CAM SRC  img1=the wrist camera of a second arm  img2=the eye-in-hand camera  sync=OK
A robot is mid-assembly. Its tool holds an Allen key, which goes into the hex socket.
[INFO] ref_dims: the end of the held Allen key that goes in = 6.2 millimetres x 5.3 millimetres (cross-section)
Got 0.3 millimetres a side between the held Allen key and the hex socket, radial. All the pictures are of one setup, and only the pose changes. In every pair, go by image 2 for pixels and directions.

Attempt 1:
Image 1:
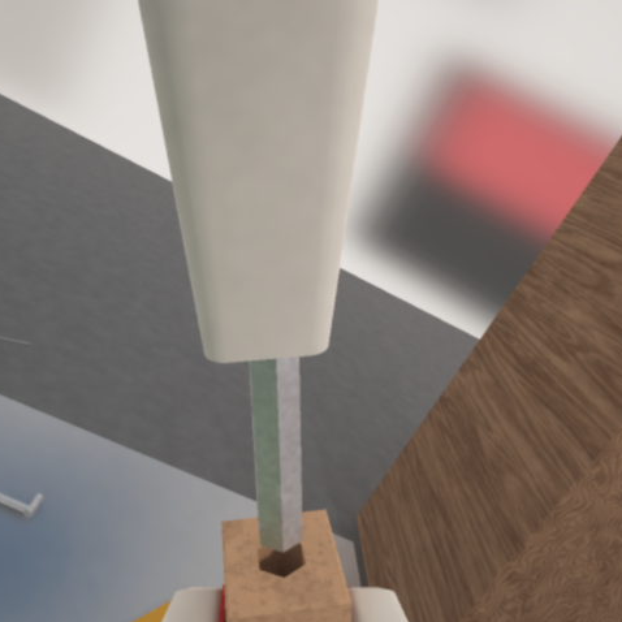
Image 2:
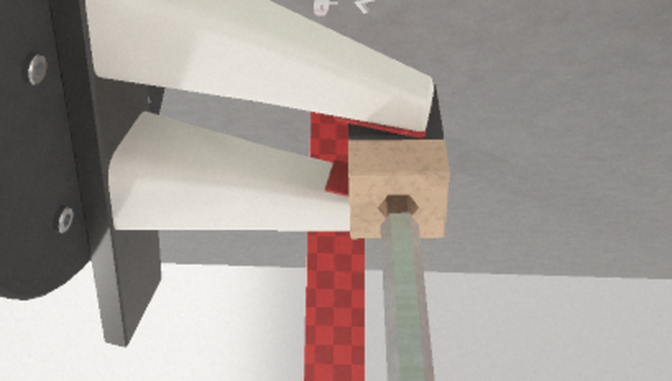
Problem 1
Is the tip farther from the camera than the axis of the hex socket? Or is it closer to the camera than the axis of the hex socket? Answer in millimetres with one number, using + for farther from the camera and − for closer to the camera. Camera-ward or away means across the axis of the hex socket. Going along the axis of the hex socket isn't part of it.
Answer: 0.0

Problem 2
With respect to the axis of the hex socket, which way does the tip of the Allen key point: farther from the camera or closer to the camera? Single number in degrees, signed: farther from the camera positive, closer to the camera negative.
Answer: 0.0

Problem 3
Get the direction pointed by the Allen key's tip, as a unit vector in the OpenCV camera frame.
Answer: [0.02, -0.60, 0.80]

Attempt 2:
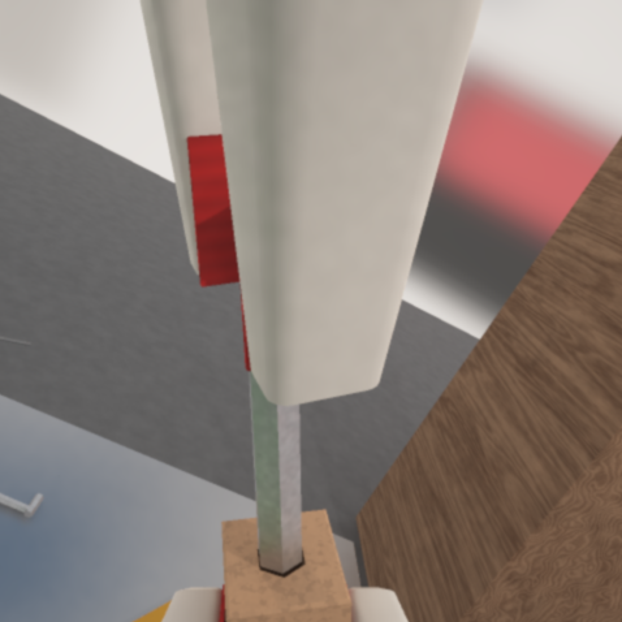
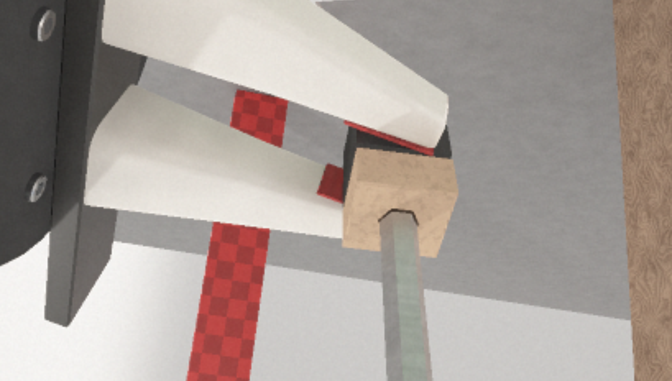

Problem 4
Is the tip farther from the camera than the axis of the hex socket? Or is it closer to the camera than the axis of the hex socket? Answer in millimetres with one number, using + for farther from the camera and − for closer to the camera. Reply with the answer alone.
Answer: -0.2

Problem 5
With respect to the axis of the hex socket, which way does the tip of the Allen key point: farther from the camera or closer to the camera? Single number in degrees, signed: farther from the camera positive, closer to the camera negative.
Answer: -0.2

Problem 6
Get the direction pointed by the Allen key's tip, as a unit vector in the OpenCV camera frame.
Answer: [0.02, -0.61, 0.79]
